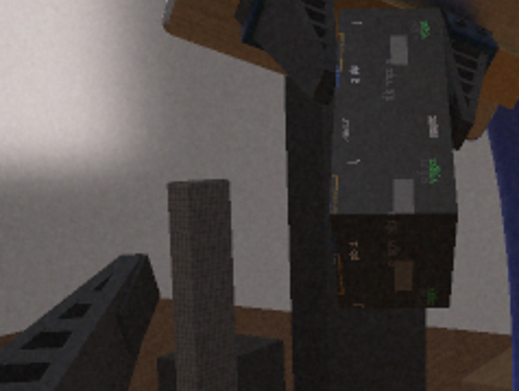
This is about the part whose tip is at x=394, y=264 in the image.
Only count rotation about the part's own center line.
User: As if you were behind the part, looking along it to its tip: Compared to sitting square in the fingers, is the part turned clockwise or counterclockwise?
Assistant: clockwise
